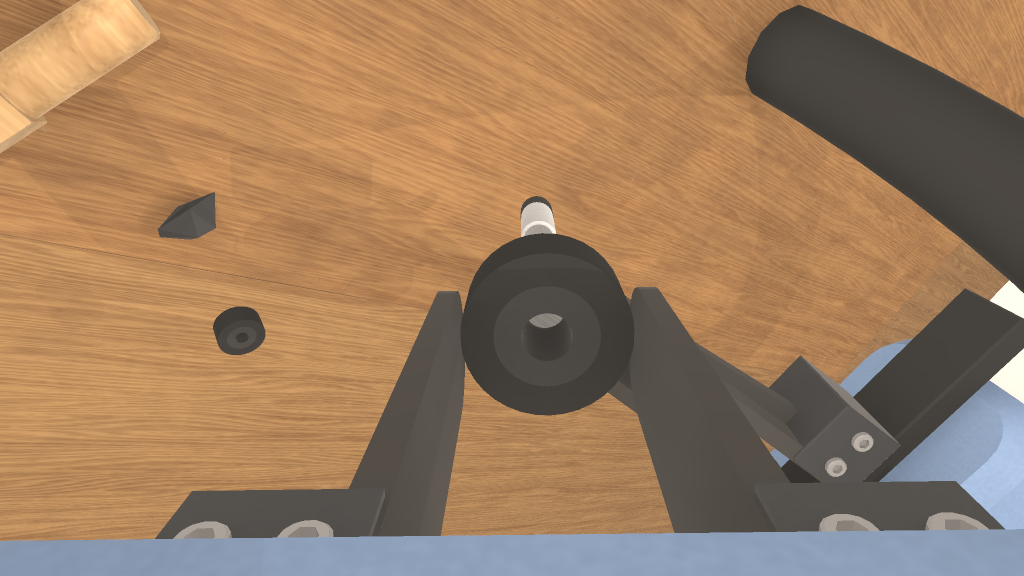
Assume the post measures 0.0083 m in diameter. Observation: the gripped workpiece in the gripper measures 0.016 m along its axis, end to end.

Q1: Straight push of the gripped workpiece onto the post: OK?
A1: Yes. It's lined up and straight, so slide it straight on.
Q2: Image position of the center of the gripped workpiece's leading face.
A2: (544, 308)
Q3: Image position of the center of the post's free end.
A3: (545, 308)
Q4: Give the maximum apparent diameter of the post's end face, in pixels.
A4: 41 px
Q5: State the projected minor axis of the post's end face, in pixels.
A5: 38 px
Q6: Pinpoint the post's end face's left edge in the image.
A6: (524, 310)
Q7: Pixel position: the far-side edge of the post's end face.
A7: (546, 327)
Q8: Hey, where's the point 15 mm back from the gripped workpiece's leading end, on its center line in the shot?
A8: (547, 336)
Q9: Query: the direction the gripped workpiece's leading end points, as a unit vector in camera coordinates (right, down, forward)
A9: [0.02, -0.31, 0.95]
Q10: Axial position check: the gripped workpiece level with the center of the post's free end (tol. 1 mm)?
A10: yes
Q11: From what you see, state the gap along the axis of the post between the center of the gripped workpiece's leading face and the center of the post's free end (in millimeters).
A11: 0 mm
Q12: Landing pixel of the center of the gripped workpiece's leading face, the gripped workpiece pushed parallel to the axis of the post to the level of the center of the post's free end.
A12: (544, 307)
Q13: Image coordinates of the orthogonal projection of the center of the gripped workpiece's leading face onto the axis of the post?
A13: (545, 308)
